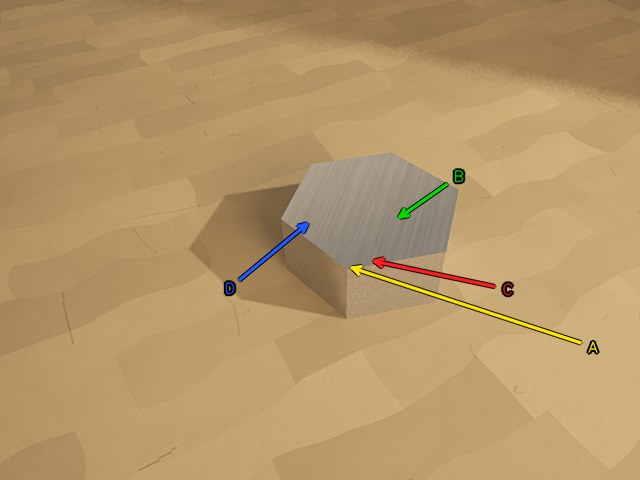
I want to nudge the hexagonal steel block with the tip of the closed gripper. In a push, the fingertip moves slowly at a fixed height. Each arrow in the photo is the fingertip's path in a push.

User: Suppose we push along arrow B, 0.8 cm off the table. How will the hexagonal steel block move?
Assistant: It slides along with almost no turn.

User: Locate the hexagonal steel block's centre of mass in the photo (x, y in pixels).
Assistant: (370, 230)
